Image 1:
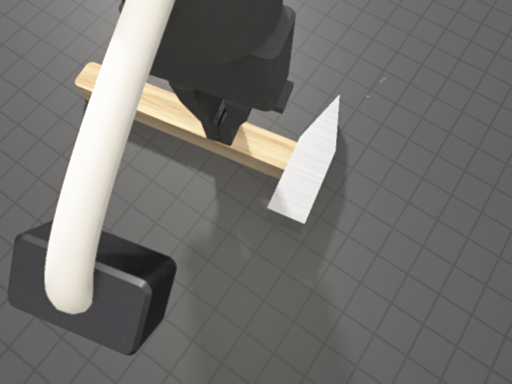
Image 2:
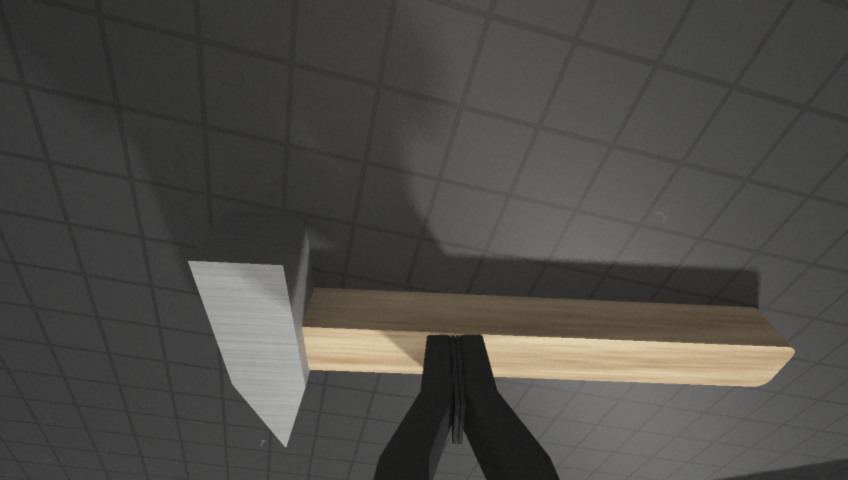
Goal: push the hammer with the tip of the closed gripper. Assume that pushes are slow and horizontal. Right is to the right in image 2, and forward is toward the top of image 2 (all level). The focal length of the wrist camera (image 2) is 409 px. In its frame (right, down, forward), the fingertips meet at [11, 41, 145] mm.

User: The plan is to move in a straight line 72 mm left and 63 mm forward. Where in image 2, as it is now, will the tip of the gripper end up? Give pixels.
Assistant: [191, 201]

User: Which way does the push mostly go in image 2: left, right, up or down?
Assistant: left

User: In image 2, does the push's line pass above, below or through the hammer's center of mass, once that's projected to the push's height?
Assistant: Above it

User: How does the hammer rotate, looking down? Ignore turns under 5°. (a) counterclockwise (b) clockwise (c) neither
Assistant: a

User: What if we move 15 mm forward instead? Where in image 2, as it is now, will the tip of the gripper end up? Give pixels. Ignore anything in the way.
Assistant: [455, 326]
